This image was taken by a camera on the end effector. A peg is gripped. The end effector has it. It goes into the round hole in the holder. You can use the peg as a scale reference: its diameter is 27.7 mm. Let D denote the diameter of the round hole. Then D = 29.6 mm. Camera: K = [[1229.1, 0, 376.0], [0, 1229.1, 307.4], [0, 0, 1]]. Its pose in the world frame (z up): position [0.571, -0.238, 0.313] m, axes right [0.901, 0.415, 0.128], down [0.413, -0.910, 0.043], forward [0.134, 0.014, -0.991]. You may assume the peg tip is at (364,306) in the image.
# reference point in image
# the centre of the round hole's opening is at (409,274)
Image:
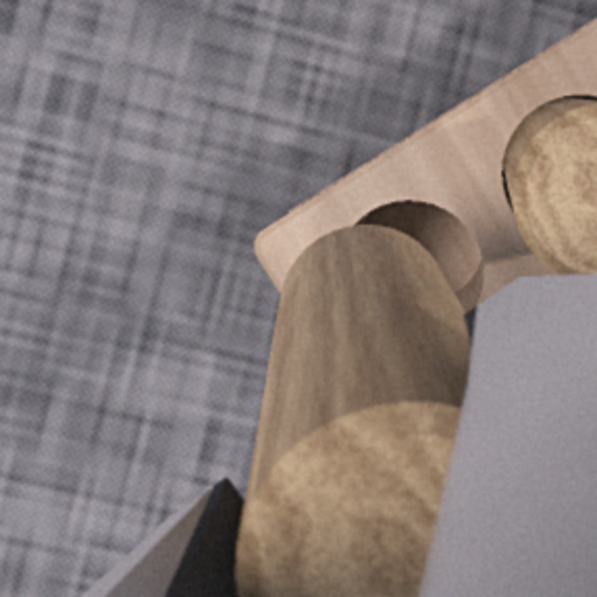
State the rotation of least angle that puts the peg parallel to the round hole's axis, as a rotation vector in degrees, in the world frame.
[2, -7, -1]
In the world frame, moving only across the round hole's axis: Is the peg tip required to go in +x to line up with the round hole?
yes
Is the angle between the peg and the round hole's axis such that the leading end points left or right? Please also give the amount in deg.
left, 8 deg
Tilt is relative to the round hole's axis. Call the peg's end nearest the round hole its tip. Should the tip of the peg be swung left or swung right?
It should be swung right.
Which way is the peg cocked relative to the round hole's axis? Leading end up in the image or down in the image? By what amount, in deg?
up, 1 deg
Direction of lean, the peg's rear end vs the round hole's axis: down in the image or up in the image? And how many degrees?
down, 1 deg
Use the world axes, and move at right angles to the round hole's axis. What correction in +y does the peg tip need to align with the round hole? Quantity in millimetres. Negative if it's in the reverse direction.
+1
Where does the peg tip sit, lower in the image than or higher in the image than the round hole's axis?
higher
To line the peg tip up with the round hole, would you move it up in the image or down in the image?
down
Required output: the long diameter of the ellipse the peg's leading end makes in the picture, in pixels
144 px
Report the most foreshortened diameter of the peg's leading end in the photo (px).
140 px
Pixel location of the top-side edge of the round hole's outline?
(409,200)
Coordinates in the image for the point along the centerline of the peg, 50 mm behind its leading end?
(378,387)
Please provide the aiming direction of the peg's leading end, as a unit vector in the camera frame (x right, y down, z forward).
[-0.04, -0.20, 0.98]
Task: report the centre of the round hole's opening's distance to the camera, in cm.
24.5 cm
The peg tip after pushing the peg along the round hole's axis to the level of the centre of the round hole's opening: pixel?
(386,267)
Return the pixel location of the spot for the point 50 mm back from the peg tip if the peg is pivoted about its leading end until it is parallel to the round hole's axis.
(325,378)
